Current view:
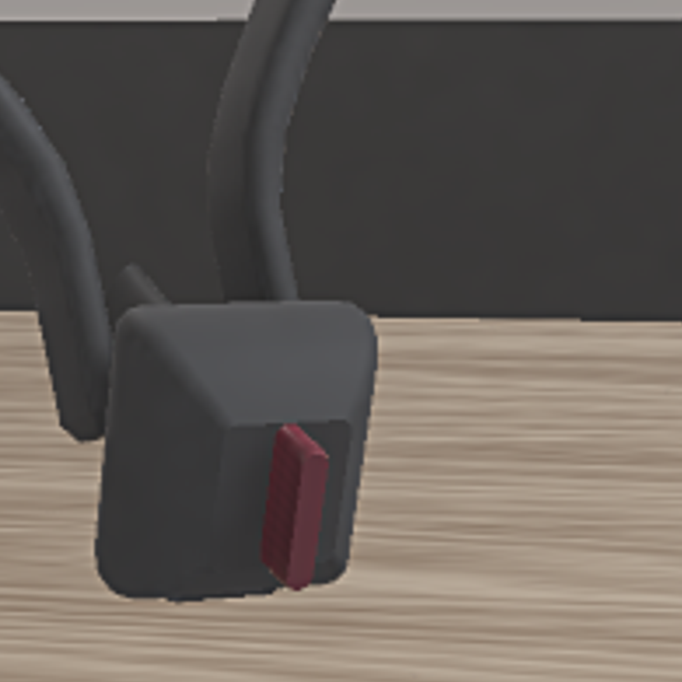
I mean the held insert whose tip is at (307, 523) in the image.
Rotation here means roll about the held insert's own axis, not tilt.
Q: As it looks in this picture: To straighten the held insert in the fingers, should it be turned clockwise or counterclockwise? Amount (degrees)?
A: Counterclockwise, 7°
